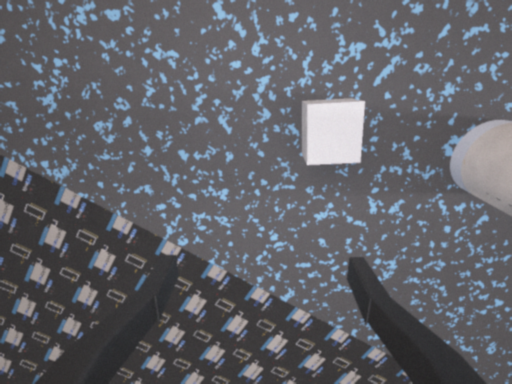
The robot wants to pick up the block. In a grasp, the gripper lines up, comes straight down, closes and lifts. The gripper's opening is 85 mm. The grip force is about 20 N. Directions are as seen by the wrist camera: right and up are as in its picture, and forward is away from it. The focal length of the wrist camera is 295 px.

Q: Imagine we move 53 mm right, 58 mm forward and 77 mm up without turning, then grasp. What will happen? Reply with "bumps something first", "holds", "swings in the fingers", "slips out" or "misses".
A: misses

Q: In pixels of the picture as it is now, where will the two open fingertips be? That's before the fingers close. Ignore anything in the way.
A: (275, 135) and (398, 135)
